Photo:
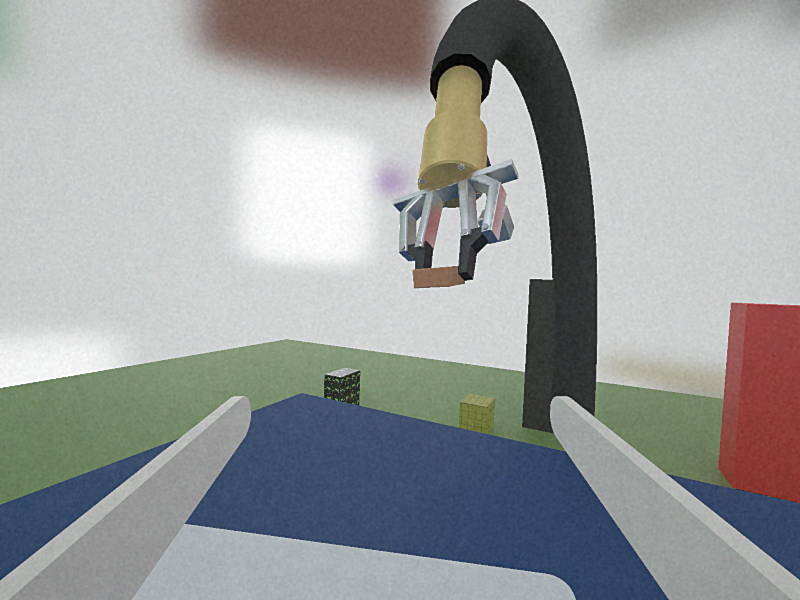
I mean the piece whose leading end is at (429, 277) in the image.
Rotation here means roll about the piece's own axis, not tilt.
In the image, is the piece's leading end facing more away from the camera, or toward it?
toward
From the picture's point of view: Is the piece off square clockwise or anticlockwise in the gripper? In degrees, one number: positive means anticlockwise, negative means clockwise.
-6.0
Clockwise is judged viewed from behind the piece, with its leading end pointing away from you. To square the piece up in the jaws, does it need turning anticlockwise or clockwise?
clockwise
